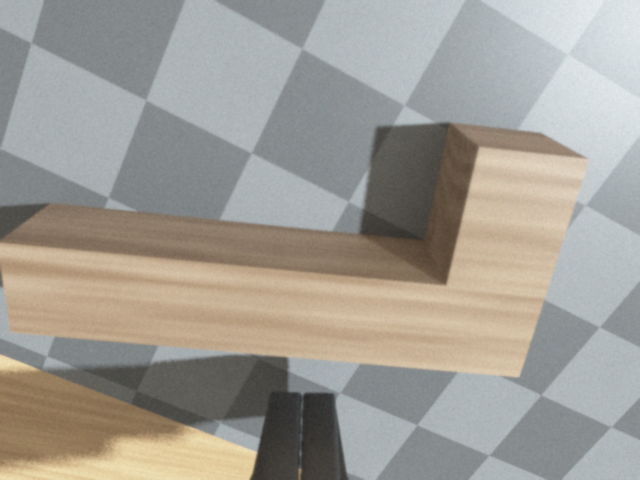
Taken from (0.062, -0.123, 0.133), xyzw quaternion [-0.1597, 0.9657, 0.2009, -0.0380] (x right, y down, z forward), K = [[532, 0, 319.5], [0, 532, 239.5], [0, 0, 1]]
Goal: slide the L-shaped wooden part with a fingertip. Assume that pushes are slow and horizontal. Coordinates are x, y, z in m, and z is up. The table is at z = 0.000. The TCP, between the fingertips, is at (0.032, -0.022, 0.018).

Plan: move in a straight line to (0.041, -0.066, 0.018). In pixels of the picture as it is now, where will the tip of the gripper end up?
(322, 281)

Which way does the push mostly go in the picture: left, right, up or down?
up

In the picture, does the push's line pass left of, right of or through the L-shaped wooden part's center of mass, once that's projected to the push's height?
Through it

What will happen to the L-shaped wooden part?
It slides along with almost no turn.
